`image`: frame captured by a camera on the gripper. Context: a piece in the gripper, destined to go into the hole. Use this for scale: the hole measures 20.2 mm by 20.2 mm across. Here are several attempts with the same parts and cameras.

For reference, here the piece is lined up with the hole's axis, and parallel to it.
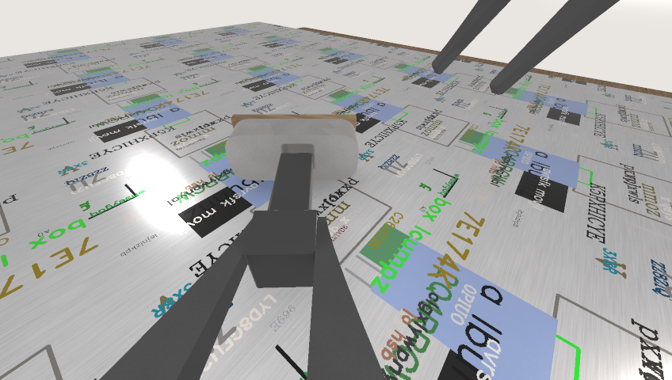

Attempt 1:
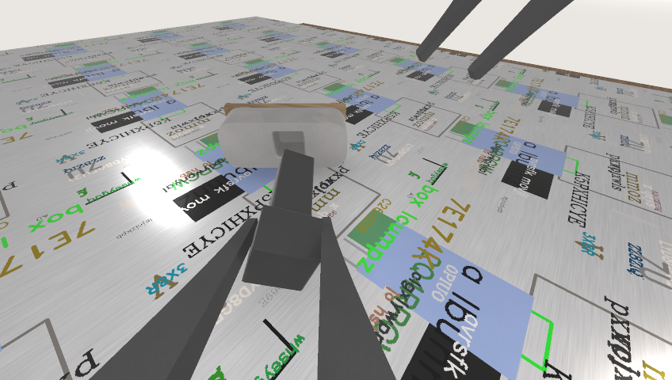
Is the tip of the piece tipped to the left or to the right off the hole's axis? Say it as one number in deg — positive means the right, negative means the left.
0.0
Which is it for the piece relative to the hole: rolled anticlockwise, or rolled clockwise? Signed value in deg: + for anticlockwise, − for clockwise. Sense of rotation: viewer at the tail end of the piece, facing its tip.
-21.6
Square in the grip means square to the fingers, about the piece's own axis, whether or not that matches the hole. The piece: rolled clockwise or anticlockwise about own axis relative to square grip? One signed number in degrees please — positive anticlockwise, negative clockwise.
-21.6
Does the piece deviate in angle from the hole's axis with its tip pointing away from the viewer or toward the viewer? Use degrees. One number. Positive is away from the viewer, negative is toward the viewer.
0.0
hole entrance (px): (289, 145)
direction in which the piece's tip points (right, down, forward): [-0.03, -0.67, 0.74]

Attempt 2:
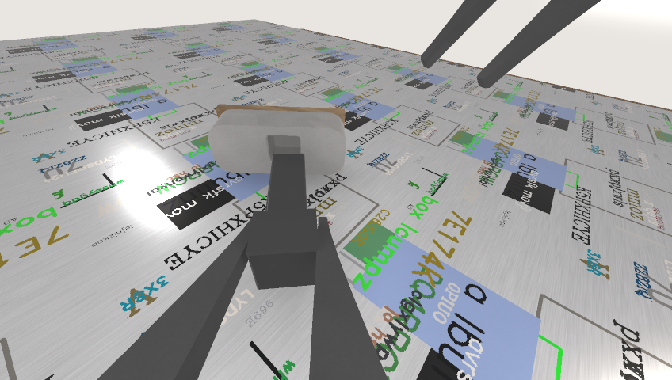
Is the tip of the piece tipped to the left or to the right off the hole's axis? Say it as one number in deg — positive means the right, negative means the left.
-4.5
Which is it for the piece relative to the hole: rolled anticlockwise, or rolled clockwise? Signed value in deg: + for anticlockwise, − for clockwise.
0.3
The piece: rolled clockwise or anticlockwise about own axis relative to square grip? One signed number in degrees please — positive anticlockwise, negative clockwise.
-1.8
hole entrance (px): (284, 150)
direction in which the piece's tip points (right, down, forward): [-0.12, -0.65, 0.75]

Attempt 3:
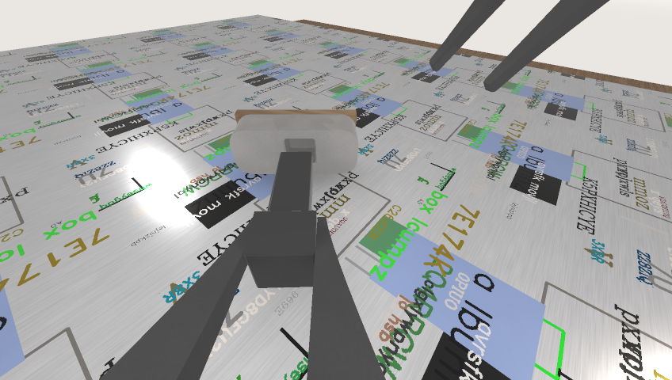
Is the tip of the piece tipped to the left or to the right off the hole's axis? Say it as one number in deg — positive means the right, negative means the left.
0.0
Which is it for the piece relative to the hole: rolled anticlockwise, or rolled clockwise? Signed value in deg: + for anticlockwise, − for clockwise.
0.0
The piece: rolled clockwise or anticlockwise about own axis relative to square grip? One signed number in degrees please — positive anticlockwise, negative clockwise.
0.0
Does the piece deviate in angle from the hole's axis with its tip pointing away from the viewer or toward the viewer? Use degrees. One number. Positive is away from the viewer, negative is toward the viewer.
0.0
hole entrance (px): (300, 152)
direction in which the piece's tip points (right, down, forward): [-0.03, -0.68, 0.73]

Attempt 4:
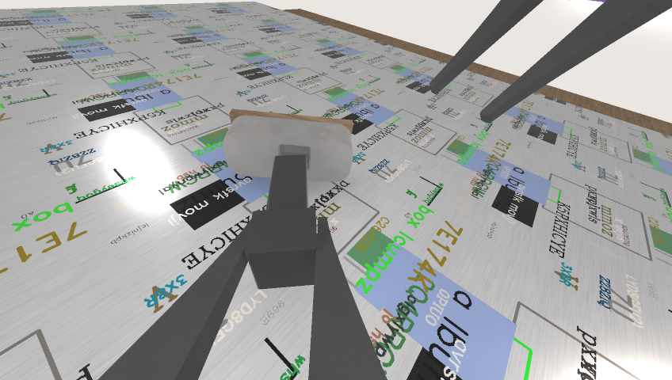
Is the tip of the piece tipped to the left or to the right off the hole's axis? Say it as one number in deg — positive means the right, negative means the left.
-2.8
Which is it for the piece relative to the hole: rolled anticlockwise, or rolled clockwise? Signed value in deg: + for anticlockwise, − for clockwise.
5.6
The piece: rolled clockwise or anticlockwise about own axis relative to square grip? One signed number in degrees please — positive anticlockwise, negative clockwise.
0.1
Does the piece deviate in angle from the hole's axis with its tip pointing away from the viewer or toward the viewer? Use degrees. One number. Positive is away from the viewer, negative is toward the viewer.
5.3
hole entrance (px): (294, 158)
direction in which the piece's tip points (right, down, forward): [-0.10, -0.63, 0.77]
